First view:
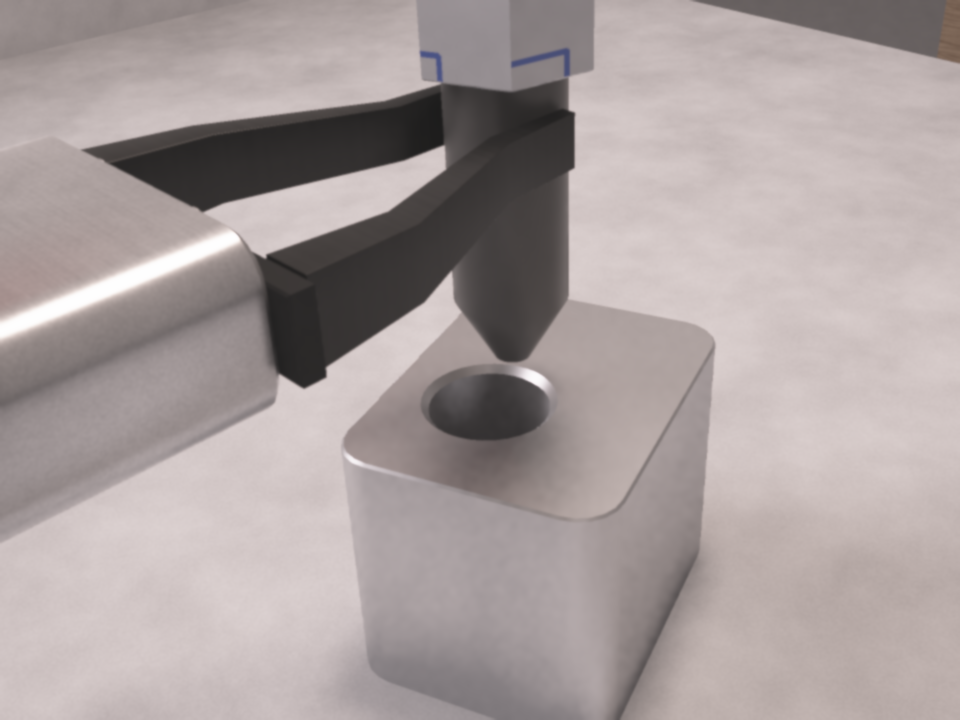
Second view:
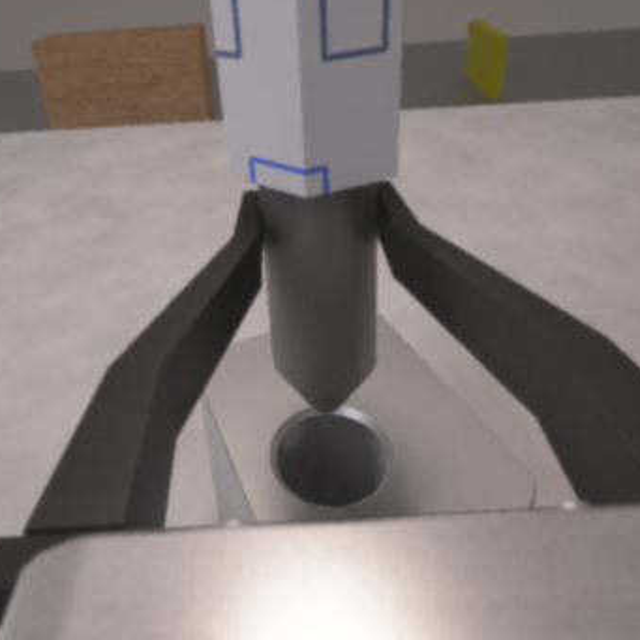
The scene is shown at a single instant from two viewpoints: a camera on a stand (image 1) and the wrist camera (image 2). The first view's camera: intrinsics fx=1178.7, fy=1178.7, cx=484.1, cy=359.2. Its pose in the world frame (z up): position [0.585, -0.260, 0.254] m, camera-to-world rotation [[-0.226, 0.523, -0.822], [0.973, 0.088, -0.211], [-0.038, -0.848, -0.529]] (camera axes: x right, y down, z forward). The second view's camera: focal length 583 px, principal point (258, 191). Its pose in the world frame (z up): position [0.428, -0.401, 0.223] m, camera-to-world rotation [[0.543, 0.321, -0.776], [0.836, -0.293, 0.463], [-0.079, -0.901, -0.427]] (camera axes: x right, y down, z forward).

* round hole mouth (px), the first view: (489, 400)
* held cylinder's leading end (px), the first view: (512, 352)
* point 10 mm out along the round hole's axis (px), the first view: (487, 368)
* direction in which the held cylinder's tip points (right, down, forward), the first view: [0.04, 0.85, 0.53]
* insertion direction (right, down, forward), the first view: [0.04, 0.85, 0.53]
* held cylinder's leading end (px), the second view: (325, 401)
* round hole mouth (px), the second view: (330, 451)
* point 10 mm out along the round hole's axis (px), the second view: (329, 427)
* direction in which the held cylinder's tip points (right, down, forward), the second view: [0.08, 0.90, 0.43]
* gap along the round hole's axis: 10.5 mm
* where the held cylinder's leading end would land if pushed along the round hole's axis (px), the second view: (326, 426)
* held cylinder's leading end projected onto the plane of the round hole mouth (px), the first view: (513, 385)

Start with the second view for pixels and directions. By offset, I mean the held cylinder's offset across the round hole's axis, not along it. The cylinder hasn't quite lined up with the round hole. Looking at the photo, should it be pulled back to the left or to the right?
It should be pulled back to the right.

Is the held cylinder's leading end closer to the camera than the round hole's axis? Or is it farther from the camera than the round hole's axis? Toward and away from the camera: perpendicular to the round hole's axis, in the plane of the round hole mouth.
farther

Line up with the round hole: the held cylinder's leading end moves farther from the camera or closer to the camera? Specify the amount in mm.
9.6 mm closer

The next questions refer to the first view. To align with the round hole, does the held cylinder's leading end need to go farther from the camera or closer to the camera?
closer

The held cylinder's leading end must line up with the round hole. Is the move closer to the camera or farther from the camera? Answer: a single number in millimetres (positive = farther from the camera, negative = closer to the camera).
-6.7
